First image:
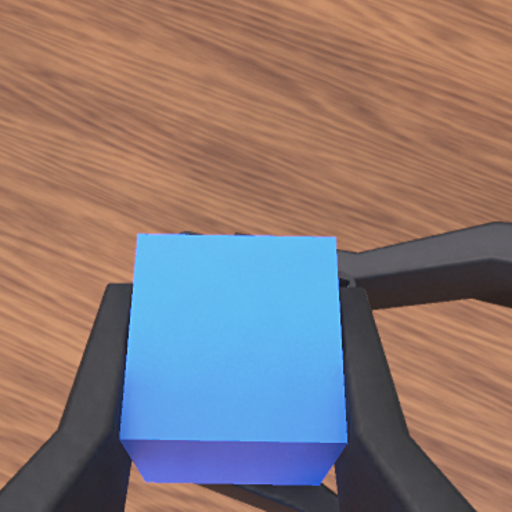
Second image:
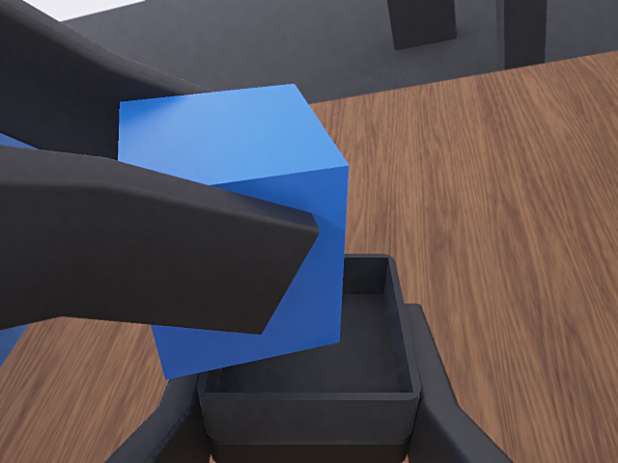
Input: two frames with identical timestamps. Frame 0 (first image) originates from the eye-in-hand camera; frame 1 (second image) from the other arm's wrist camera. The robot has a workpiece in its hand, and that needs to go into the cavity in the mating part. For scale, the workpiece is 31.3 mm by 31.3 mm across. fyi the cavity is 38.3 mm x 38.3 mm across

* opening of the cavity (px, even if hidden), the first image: [240, 338]
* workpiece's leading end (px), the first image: [234, 396]
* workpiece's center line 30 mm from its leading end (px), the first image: [234, 346]
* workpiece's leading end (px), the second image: [241, 300]
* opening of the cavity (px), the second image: [309, 315]
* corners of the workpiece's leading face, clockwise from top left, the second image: [157, 264], [297, 240], [339, 342], [165, 380]
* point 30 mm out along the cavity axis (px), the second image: [309, 198]
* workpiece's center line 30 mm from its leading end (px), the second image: [226, 170]
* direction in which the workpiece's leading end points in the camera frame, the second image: [0.00, 0.80, 0.61]
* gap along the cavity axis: 7.1 mm
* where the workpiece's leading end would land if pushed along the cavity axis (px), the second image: [243, 324]
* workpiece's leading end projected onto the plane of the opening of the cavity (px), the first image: [233, 405]

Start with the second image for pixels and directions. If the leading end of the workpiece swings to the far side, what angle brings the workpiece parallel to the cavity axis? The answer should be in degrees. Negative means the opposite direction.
0

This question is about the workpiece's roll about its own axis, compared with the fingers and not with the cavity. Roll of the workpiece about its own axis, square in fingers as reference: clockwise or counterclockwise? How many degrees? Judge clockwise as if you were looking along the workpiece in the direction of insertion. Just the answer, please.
0°

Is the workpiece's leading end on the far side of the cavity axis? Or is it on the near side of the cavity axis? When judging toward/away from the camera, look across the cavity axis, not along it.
near side

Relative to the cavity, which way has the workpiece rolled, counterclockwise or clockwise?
counterclockwise

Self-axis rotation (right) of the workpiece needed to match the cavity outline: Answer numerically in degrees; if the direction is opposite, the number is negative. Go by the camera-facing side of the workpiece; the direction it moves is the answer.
-15

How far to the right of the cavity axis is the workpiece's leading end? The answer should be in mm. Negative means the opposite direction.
-13.8

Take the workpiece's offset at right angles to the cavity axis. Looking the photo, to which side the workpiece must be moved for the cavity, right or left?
Right
